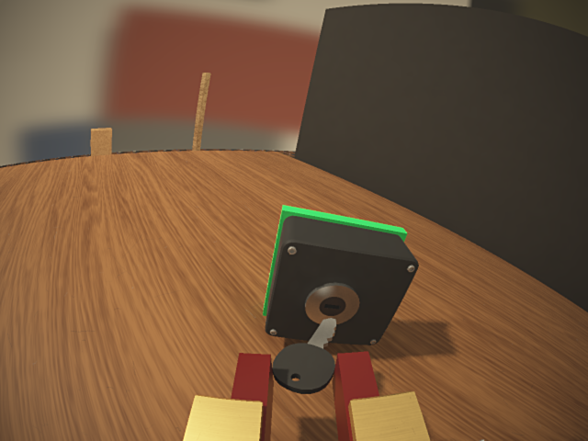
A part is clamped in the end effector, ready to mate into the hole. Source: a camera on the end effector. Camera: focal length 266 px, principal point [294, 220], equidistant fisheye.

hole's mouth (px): [332, 306]
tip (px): [333, 320]
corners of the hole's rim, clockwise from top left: [325, 304], [341, 305], [339, 309], [324, 307]
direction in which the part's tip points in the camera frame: [0.46, -0.29, 0.84]
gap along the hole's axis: 11.2 mm
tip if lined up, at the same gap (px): [335, 320]
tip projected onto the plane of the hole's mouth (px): [330, 306]
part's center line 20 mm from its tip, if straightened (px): [337, 349]
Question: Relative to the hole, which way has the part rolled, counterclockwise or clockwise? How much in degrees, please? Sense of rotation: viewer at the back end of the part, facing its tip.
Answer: counterclockwise, 11.2°
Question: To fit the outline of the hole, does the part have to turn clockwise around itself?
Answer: yes
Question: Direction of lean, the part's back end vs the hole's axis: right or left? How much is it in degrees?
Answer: left, 25.7°
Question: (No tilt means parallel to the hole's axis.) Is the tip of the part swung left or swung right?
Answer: It's swung right.
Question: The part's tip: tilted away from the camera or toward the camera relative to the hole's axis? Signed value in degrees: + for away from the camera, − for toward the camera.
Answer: +10.7
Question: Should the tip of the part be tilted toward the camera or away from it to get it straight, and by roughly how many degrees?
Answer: Toward the camera, 10.7°
